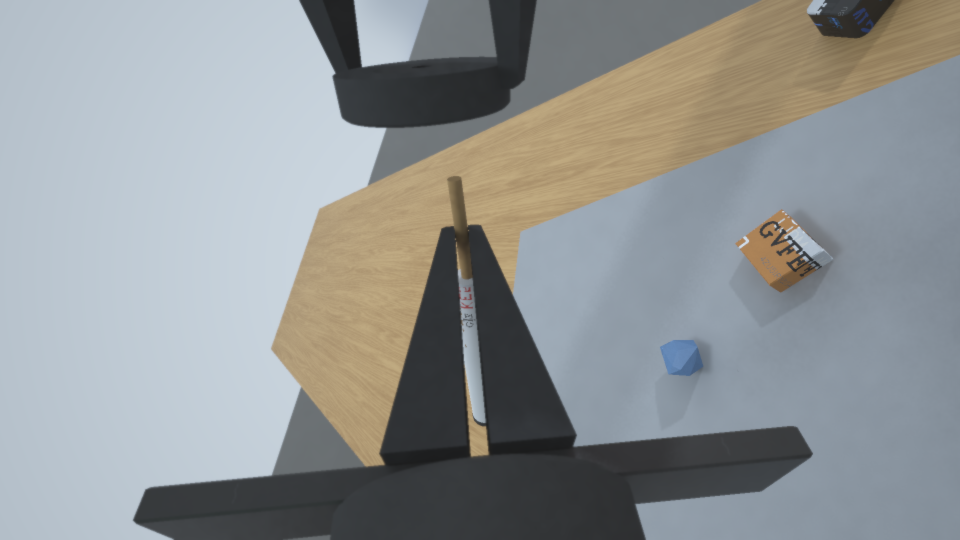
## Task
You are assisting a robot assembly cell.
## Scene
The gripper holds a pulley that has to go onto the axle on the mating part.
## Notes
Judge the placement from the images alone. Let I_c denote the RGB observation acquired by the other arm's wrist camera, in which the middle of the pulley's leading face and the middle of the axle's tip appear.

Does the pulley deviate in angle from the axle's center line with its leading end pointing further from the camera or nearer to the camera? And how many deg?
nearer, 3 degrees

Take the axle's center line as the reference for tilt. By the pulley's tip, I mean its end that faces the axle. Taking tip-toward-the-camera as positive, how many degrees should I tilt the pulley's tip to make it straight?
-3 degrees

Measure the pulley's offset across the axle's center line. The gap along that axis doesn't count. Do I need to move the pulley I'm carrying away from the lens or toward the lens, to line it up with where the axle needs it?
I need to move it away from the lens.

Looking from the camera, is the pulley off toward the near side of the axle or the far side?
Near side
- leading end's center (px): [427, 109]
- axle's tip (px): [454, 178]
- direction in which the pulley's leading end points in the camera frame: [0.07, 0.86, 0.51]
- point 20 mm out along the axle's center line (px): [444, 108]
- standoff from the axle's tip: 22.5 mm
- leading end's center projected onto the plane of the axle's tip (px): [440, 192]
